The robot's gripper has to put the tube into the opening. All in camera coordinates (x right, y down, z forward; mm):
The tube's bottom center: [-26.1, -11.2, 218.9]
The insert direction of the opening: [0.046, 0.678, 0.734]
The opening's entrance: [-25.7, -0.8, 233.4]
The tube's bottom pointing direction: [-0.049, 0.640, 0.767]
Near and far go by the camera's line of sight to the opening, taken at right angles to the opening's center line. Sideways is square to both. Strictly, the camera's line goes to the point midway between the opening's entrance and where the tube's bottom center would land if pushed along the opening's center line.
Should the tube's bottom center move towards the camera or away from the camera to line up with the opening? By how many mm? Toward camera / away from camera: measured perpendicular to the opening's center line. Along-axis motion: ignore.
Away, 2 mm

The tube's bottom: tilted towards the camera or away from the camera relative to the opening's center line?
Away

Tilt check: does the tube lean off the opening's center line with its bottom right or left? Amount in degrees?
Left, 5°
